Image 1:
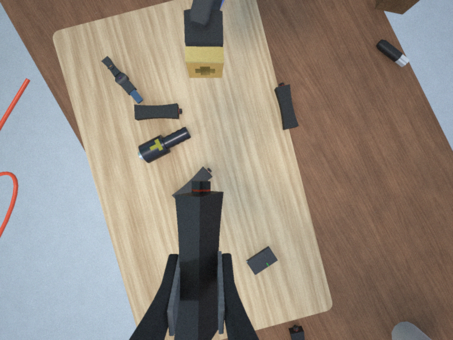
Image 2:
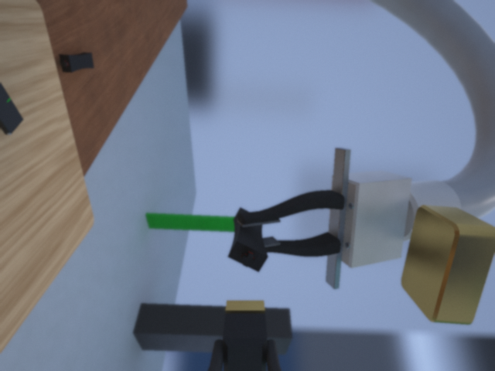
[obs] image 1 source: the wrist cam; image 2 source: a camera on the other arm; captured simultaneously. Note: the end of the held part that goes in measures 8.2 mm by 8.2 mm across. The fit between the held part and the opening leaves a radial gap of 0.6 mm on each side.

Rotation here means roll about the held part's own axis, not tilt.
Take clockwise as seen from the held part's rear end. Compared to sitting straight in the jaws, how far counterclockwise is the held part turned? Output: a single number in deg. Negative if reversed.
28
